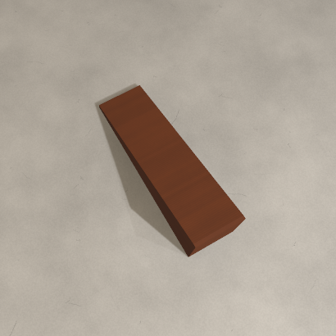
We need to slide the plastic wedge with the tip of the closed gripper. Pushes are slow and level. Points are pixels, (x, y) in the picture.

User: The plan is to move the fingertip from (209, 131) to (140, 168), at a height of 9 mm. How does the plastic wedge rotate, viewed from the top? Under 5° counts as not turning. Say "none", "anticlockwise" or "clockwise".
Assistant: anticlockwise
